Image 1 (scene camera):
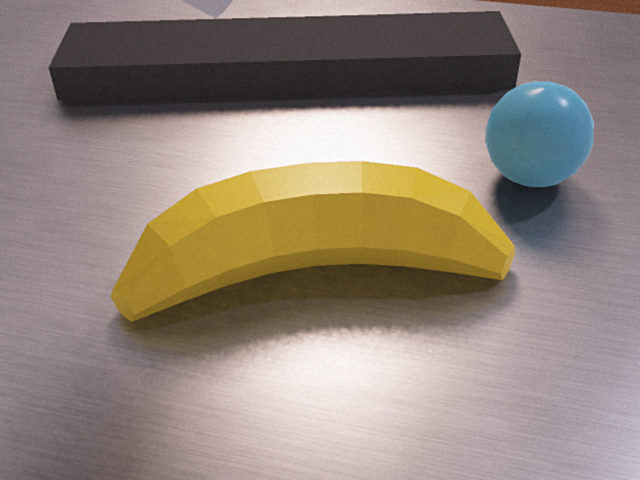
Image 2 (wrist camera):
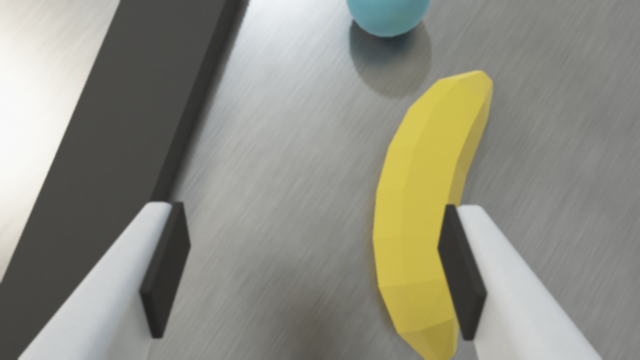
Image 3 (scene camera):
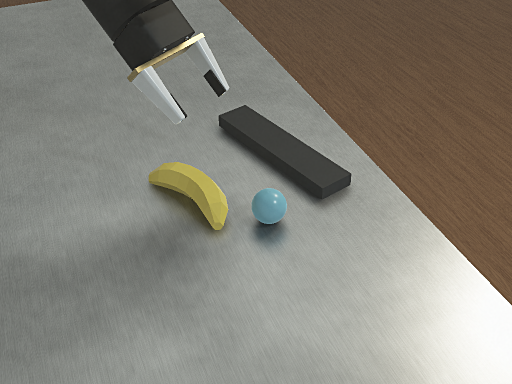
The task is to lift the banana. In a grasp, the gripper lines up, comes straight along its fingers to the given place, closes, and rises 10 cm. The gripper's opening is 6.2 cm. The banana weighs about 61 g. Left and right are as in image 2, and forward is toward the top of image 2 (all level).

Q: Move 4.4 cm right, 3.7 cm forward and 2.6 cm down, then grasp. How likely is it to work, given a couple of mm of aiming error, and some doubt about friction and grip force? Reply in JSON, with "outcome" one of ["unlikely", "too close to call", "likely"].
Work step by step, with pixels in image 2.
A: Open fingertips: (356, 113) and (554, 115)
Their height above the table: 6.0 cm
Way in: clear.
Between the pads: nothing. They close 3.8 cm to the side of it.
Answer: {"outcome": "unlikely"}

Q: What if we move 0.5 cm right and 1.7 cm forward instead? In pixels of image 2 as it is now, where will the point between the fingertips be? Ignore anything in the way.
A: (334, 156)

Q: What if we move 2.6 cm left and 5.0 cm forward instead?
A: (216, 36)

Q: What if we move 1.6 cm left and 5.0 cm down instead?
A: (267, 238)

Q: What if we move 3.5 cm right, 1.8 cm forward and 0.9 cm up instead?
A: (464, 146)

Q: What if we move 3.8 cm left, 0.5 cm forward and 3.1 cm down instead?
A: (190, 218)

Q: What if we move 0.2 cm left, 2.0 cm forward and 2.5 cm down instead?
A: (306, 166)
